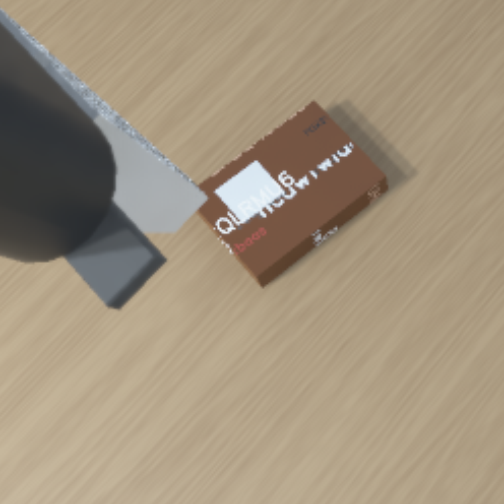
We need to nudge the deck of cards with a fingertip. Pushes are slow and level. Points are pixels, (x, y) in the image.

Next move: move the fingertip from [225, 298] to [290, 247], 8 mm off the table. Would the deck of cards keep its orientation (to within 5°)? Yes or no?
No
